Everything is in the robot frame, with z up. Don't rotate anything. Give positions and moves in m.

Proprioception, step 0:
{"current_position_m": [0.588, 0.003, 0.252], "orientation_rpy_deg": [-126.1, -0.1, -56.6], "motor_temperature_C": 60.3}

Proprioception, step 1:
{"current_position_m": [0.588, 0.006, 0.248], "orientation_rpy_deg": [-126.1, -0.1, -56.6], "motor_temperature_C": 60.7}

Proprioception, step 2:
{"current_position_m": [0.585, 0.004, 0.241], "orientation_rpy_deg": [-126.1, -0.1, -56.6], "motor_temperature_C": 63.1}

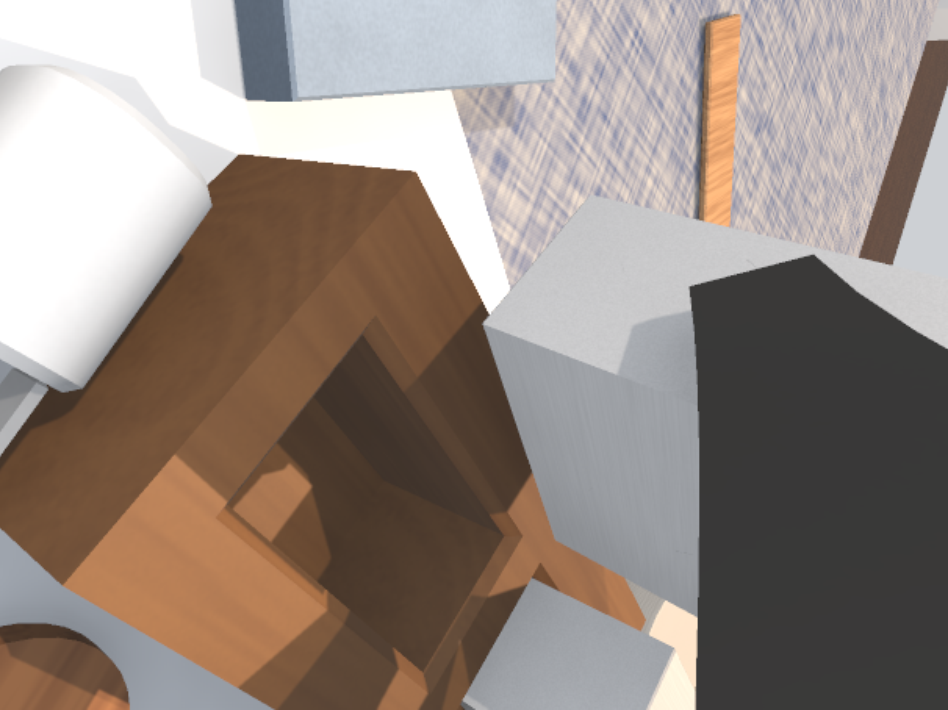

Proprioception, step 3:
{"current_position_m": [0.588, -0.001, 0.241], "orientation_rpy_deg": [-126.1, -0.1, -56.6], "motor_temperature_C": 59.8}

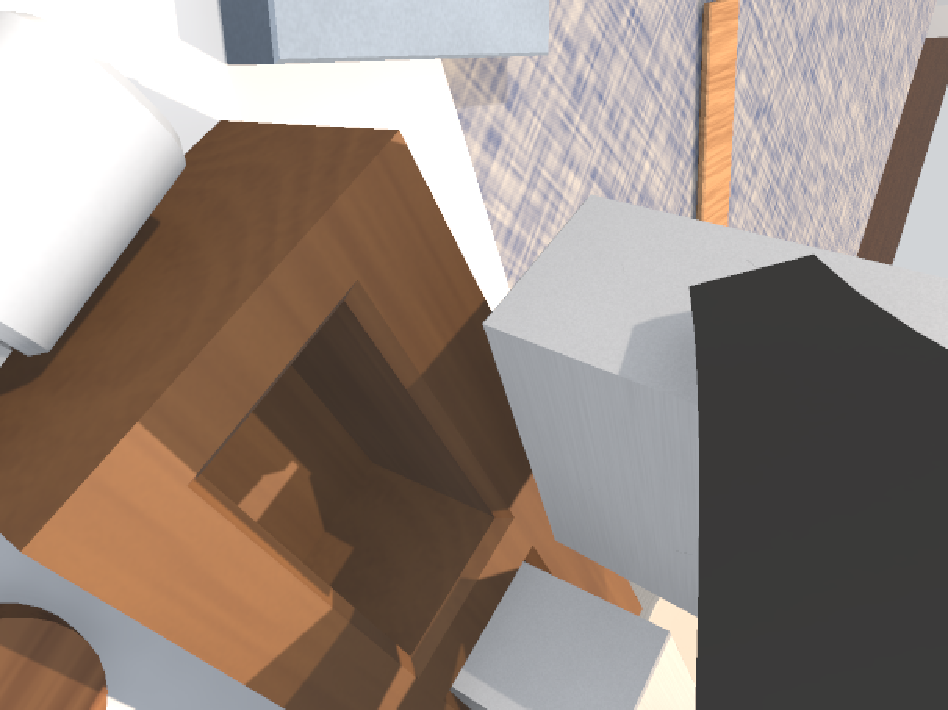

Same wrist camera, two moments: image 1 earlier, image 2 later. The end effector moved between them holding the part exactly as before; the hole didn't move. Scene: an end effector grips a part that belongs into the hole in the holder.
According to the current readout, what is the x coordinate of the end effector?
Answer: 0.588
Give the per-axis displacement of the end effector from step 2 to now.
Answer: [0.003, -0.005, 0.000]
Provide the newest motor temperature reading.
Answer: 59.8 C
